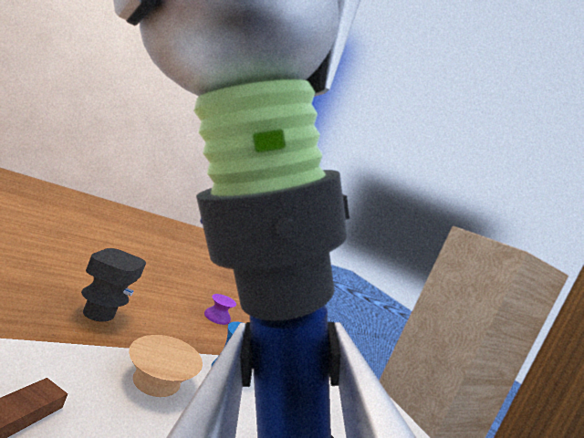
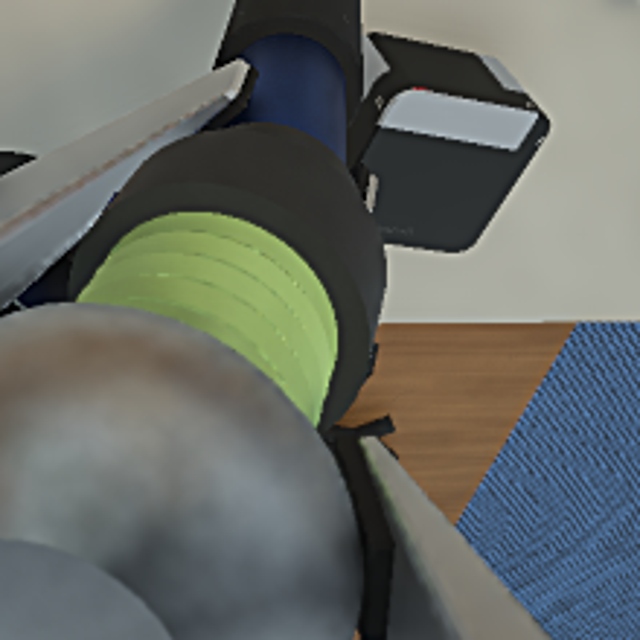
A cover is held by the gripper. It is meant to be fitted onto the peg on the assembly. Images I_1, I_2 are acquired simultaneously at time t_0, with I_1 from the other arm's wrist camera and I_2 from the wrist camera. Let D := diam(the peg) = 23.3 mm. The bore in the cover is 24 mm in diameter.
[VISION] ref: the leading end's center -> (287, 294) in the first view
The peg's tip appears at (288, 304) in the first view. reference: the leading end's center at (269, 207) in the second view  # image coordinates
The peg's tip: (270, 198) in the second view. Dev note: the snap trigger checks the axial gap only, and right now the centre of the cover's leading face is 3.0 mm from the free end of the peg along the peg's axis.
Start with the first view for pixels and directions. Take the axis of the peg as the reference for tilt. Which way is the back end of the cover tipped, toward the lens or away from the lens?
Toward the lens
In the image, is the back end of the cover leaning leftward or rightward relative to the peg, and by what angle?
Leftward, 6°
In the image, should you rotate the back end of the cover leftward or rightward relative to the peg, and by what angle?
Rightward, 6°
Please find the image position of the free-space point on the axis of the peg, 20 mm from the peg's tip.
(284, 238)
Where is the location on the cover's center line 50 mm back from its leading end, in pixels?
(258, 122)
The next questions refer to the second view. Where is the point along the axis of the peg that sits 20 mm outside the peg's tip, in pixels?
(261, 262)
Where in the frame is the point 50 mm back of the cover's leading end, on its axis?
(175, 400)
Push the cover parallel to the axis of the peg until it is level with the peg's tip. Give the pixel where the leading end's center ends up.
(270, 198)
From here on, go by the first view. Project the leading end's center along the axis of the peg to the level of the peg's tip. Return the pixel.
(287, 304)
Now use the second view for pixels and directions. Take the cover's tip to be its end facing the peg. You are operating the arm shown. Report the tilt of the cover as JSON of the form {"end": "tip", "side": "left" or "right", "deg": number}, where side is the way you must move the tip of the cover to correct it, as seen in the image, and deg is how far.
{"end": "tip", "side": "left", "deg": 8}
